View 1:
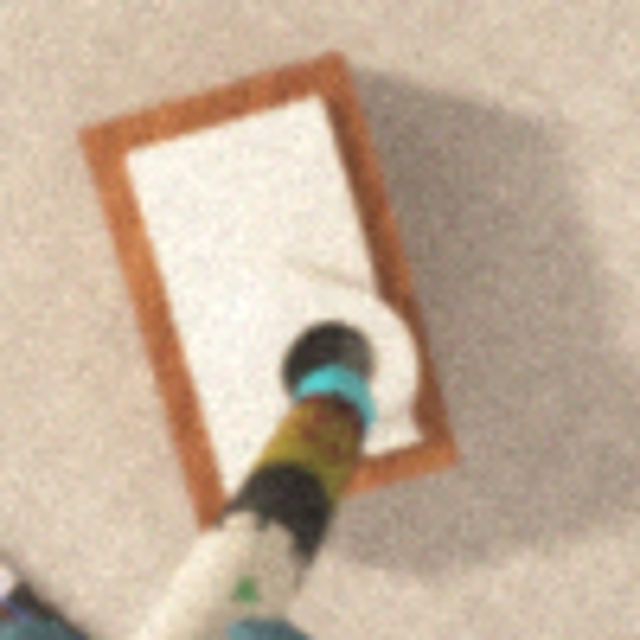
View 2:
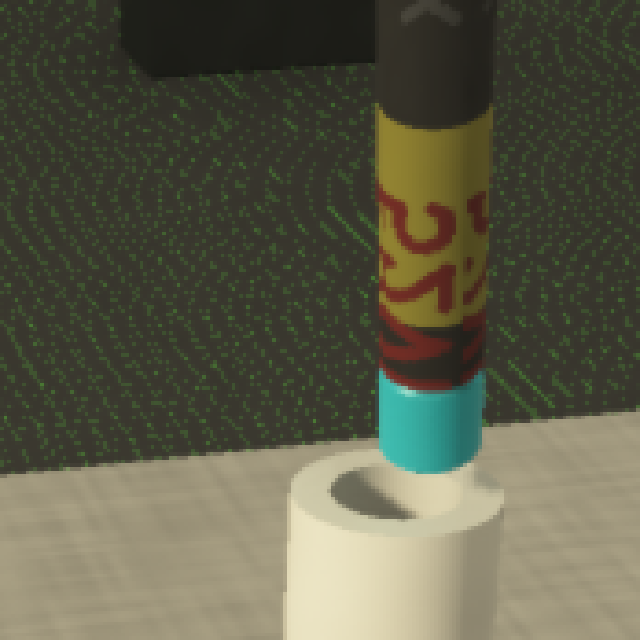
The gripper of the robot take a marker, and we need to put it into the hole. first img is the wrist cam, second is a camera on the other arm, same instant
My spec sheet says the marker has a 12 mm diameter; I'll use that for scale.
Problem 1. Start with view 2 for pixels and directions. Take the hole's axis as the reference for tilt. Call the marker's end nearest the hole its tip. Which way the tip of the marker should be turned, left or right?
It should be turned to the left.

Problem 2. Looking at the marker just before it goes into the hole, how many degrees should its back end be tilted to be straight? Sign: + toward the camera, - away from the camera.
-16.7°

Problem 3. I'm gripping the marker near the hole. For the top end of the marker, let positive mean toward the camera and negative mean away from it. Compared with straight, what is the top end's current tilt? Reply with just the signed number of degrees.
16.7
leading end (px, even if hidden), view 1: [337, 407]
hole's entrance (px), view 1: [332, 373]
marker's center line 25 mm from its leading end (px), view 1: [311, 456]
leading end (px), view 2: [429, 447]
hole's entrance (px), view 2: [396, 491]
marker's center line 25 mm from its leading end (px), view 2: [432, 273]
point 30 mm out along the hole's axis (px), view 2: [410, 250]
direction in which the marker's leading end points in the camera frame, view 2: [0.10, 0.70, 0.70]
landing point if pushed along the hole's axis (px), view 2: [426, 500]
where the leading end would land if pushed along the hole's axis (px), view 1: [331, 400]

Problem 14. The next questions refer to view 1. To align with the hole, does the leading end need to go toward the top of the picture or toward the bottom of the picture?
up

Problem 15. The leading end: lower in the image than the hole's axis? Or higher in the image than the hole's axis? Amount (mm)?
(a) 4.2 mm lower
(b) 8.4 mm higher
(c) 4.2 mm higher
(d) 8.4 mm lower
a
